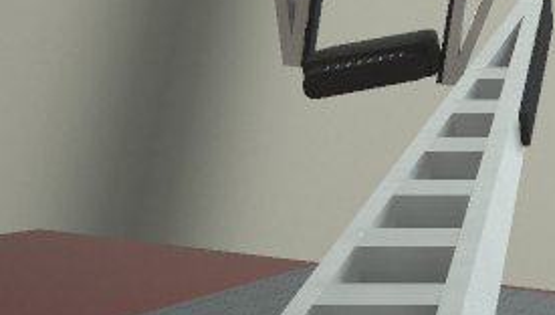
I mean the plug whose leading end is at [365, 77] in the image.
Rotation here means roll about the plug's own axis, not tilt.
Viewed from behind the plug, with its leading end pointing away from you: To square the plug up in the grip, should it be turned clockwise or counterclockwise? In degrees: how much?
18° counterclockwise
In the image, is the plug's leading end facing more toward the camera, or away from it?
Toward
